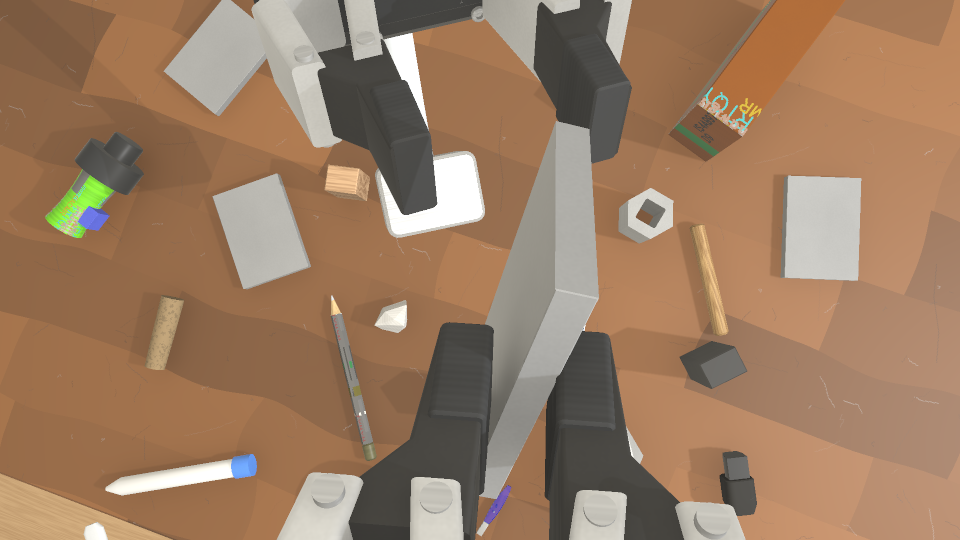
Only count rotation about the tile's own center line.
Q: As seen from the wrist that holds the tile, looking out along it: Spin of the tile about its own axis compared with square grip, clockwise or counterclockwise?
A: Clockwise
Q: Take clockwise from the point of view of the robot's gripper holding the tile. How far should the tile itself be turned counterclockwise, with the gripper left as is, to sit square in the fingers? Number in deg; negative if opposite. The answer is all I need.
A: 12
